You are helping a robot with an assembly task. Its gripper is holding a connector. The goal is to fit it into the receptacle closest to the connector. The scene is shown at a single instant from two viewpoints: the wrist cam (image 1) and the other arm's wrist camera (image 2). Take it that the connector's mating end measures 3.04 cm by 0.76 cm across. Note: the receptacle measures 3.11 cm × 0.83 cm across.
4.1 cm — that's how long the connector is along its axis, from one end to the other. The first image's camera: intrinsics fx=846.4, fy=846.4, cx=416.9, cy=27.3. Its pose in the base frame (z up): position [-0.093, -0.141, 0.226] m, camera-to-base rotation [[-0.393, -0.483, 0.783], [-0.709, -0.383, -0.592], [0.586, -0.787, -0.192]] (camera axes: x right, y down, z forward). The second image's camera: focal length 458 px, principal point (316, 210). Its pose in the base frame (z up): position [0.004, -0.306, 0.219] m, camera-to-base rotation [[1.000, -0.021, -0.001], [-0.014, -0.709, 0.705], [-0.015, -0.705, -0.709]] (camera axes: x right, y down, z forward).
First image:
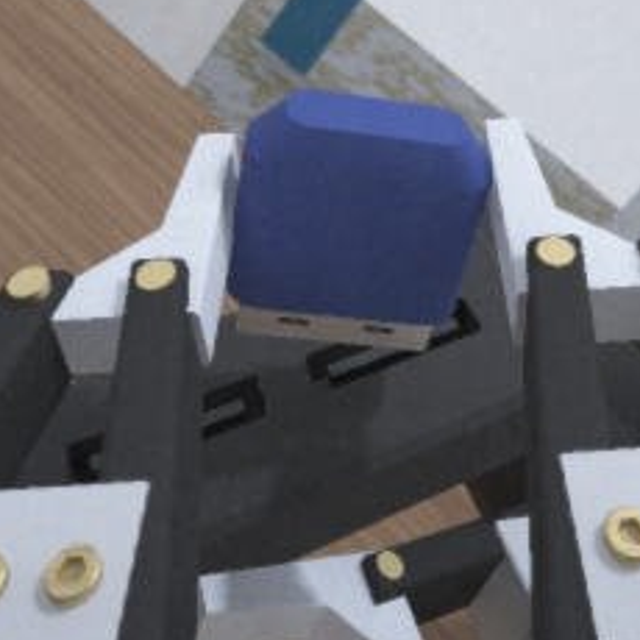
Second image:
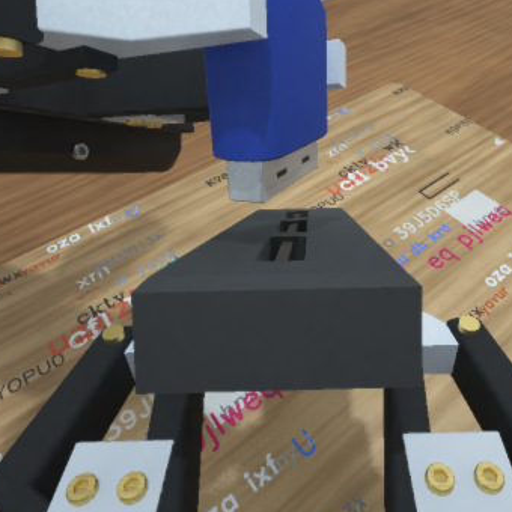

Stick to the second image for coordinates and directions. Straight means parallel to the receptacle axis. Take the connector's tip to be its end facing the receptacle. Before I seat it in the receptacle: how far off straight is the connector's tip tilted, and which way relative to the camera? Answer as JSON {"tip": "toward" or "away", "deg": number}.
{"tip": "away", "deg": 14}

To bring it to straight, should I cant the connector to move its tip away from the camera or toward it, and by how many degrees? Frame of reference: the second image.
Tip toward the camera, 14°

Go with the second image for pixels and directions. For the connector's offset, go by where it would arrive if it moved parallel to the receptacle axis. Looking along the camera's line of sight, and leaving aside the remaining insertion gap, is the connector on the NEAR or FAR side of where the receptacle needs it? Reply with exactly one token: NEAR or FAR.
FAR

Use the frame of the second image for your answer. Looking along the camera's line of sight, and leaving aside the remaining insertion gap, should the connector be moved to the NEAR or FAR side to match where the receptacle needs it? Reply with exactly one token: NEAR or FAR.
NEAR

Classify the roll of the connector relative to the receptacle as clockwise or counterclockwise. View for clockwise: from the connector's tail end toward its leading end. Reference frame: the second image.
Clockwise
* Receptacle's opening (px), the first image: (394, 342)
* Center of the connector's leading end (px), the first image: (332, 324)
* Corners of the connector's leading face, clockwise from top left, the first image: (241, 297), (422, 316), (425, 352), (235, 333)
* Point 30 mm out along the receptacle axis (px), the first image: (387, 219)
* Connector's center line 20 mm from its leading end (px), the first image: (353, 229)
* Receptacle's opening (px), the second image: (284, 246)
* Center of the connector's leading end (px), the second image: (278, 182)
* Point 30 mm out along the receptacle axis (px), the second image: (280, 90)
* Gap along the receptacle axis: 12 mm
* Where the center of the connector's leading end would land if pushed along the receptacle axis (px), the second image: (280, 239)
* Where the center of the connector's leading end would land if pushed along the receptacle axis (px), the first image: (338, 372)

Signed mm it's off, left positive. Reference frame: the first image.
10 mm

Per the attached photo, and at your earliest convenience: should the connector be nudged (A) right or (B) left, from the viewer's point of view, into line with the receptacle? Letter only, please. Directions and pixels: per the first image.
A

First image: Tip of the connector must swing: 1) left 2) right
2
